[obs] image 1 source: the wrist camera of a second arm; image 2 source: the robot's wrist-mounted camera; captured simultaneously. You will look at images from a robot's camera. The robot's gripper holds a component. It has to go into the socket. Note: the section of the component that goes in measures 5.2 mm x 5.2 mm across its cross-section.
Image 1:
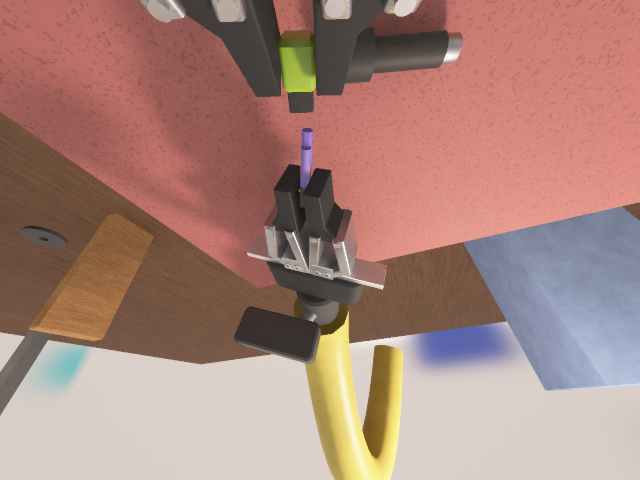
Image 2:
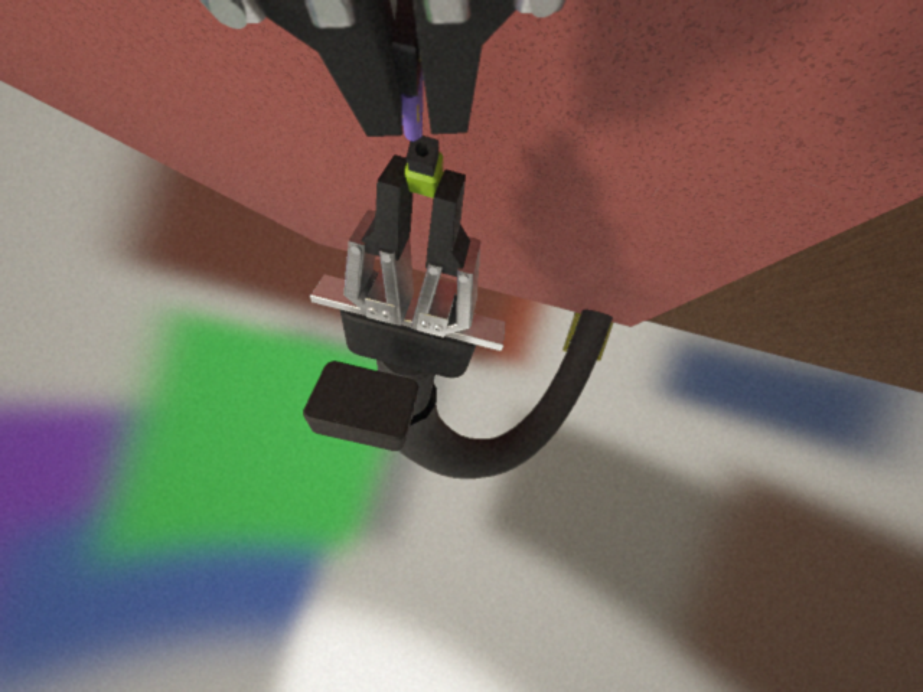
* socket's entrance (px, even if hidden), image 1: (302, 106)
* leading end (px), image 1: (307, 130)
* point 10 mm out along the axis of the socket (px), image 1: (303, 129)
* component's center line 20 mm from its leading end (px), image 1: (306, 167)
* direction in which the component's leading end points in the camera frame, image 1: [0.08, -0.66, -0.75]
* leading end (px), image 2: (414, 131)
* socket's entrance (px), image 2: (422, 149)
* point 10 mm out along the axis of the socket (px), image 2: (420, 131)
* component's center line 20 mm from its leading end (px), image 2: (412, 93)
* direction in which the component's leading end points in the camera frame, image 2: [-0.11, -0.14, 0.98]
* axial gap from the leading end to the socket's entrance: 1.02 cm
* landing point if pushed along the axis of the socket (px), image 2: (417, 149)
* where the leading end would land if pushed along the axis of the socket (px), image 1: (306, 107)

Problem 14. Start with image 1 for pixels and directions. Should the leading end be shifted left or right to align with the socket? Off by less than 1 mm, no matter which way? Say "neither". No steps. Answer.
left

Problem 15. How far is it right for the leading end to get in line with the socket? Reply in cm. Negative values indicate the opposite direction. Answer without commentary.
-0.17

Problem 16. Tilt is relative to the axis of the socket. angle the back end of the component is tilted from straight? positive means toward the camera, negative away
+7°

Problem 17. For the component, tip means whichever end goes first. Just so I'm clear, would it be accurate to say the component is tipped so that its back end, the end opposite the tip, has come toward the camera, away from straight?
Yes

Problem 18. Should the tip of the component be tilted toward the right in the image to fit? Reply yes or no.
no
